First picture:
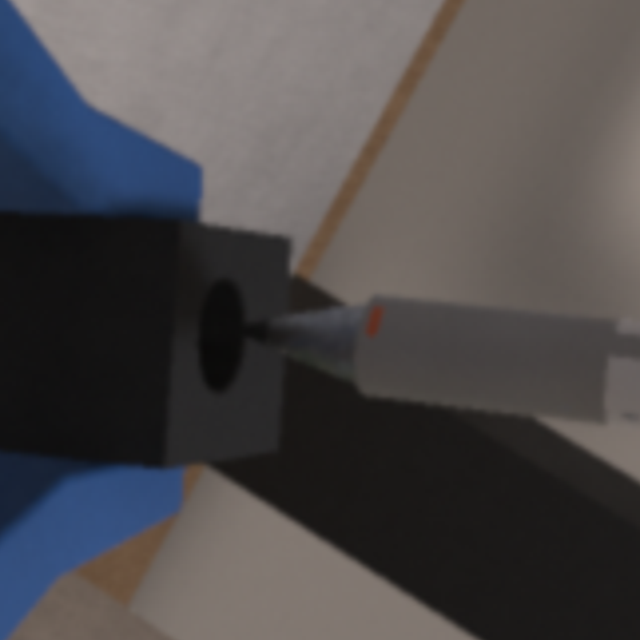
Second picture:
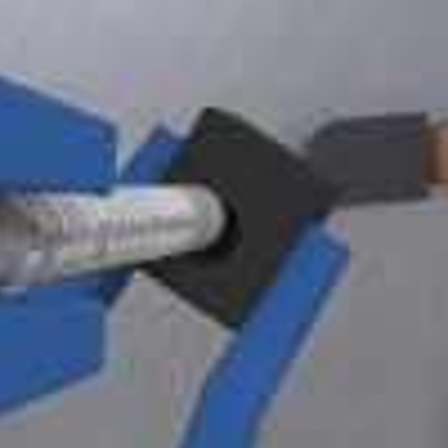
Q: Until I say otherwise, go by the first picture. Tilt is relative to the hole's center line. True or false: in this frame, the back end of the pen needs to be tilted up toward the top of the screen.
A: True
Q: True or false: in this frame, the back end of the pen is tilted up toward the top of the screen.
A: False
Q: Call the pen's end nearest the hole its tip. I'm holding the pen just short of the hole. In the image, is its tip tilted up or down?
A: Up
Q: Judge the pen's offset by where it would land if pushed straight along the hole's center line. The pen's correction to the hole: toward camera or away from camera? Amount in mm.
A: Toward camera, 1.8 mm.
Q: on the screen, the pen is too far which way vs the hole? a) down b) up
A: b
